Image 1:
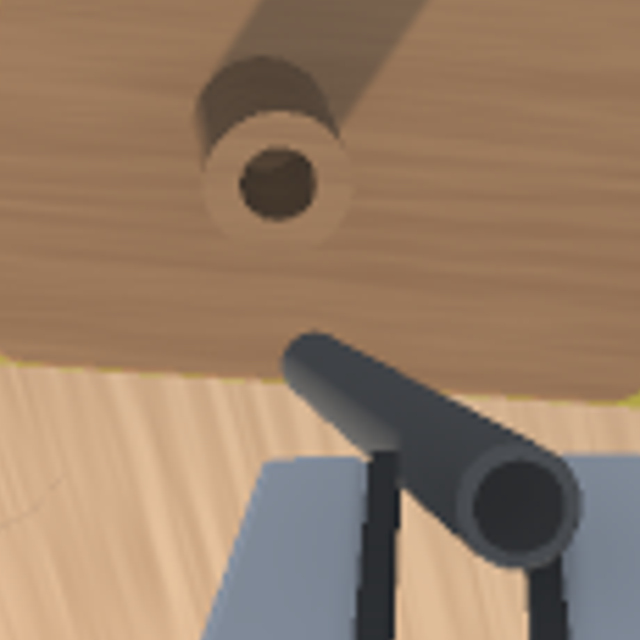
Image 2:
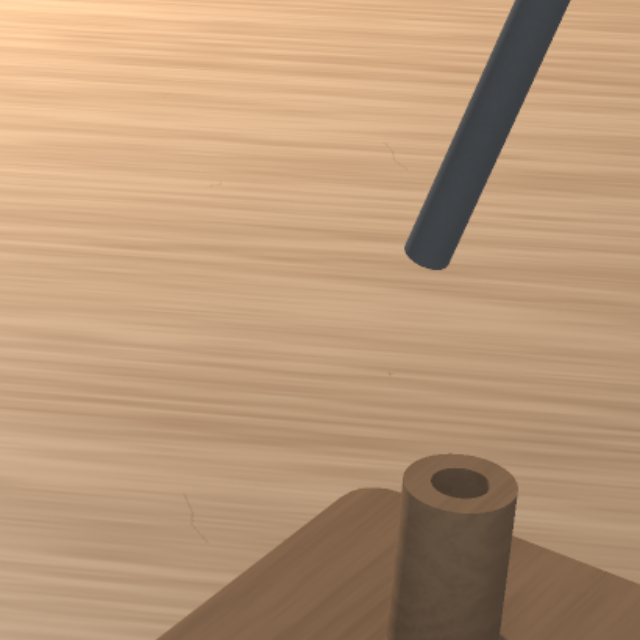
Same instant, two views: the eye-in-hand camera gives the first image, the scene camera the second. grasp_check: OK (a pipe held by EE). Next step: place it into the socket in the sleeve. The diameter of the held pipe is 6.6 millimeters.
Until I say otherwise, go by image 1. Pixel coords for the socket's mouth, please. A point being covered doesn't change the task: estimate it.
[278, 184]
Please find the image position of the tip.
[315, 365]
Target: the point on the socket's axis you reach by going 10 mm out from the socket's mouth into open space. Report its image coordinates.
[286, 210]
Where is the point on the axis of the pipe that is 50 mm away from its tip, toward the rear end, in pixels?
[372, 405]
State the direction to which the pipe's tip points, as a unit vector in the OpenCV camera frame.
[-0.14, 0.00, 0.99]
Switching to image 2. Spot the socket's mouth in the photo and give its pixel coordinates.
[460, 483]
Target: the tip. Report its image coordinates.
[426, 255]
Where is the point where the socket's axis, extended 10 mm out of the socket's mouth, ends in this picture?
[467, 421]
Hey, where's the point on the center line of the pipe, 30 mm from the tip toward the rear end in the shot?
[507, 77]
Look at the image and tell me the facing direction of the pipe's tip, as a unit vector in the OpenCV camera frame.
[-0.35, 0.79, 0.51]
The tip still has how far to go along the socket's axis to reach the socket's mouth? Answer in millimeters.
34 mm
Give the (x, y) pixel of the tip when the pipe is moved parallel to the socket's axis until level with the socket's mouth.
[403, 468]
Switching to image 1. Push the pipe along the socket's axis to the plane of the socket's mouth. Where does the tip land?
[286, 258]
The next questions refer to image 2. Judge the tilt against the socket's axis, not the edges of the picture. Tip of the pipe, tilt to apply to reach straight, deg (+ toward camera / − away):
6°
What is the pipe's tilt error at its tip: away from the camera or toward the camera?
The tip is off by 6° away from the camera.
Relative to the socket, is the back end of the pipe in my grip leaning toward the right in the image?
Yes
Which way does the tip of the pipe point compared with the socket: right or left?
Left
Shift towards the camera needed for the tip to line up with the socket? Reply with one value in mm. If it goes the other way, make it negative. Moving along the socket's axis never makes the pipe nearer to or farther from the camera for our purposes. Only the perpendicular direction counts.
2
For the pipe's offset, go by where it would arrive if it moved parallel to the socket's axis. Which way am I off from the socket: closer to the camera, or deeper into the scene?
Deeper into the scene.
